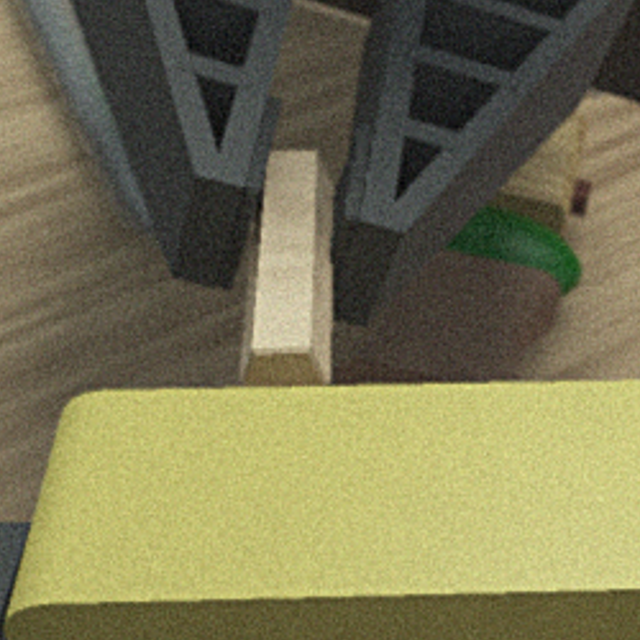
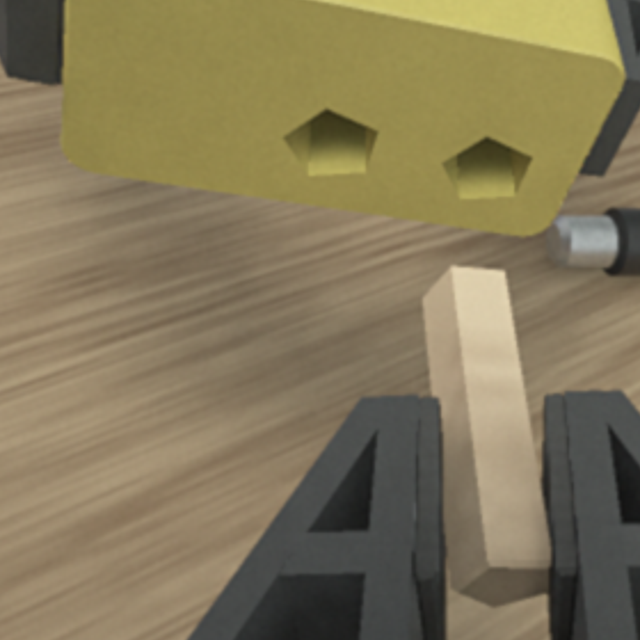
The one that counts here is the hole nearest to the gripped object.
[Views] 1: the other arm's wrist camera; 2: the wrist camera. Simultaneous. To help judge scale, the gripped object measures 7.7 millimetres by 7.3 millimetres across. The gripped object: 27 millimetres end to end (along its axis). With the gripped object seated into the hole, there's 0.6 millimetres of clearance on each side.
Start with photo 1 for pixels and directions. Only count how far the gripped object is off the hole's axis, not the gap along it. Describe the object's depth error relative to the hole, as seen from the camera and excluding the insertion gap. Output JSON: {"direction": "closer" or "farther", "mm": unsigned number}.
{"direction": "closer", "mm": 0.7}
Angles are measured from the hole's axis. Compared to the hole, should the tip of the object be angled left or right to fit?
Left.
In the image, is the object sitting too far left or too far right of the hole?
Right
